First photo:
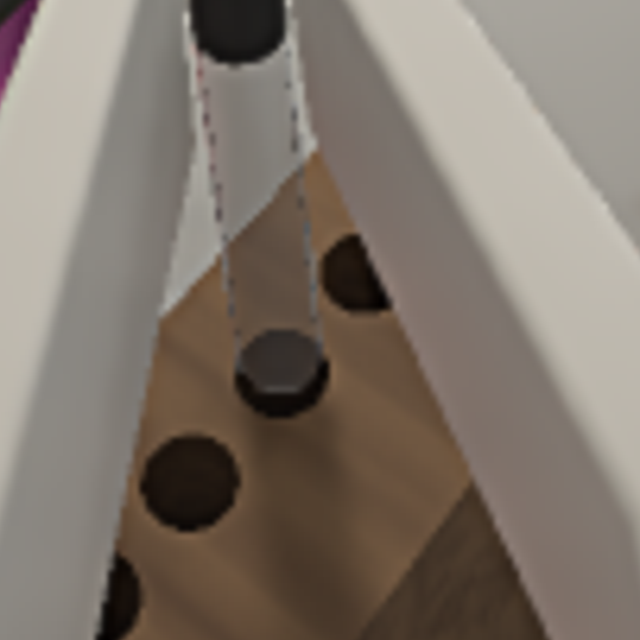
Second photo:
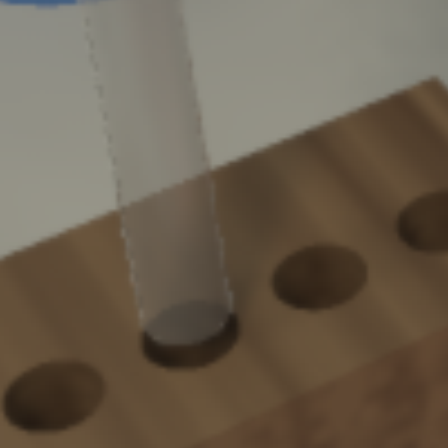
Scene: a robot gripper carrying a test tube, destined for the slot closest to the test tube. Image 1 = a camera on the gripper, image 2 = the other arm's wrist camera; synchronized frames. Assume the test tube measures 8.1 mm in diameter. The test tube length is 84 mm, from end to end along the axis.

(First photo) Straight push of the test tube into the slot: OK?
Yes. It's lined up and straight, so guide it straight in.
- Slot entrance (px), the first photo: [281, 372]
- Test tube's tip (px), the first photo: [279, 357]
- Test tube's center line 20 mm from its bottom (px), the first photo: [261, 207]
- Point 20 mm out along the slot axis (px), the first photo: [263, 224]
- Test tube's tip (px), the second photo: [187, 317]
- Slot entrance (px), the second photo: [190, 334]
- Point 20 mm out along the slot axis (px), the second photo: [160, 167]
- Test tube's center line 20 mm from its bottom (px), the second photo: [156, 147]
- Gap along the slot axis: 2.2 mm
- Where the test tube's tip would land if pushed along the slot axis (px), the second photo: [190, 334]
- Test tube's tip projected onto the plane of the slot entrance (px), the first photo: [281, 372]
